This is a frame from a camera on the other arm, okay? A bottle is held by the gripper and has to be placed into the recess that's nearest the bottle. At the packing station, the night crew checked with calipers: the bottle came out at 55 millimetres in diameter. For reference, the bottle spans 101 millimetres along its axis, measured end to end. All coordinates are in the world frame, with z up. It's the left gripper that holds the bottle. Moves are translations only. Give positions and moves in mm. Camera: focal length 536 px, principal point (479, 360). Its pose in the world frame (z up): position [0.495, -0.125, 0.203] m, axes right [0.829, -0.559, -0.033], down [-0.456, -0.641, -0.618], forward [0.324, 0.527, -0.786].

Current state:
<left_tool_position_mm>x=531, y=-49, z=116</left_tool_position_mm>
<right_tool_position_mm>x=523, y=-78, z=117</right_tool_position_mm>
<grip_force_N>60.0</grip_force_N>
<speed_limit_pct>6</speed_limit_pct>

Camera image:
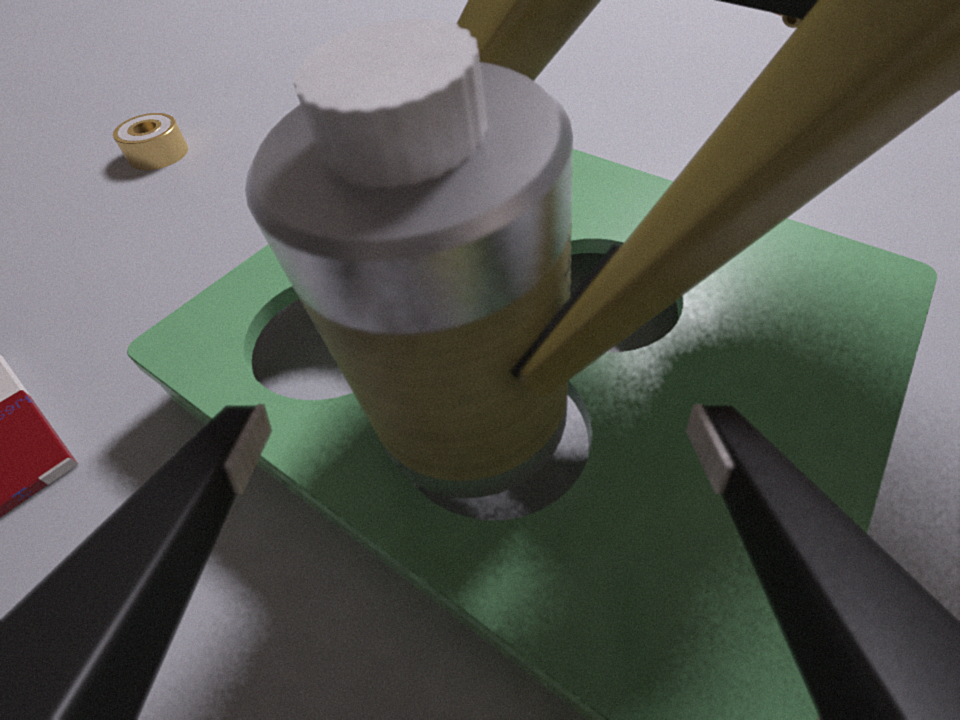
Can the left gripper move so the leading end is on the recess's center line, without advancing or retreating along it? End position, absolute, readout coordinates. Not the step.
x=534, y=-55, z=116
